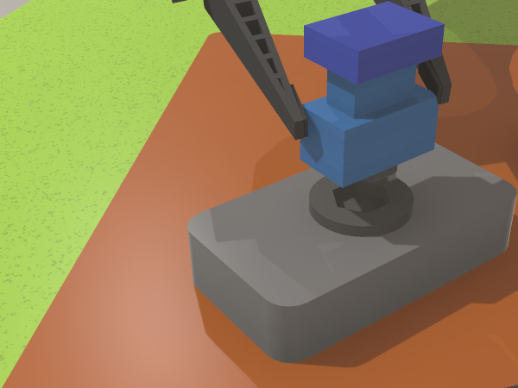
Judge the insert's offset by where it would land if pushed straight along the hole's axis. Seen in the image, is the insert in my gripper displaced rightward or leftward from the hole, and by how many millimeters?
Rightward, 2.1 mm

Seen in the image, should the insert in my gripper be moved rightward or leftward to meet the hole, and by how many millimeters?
Leftward, 2.1 mm

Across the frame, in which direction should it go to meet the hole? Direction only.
left
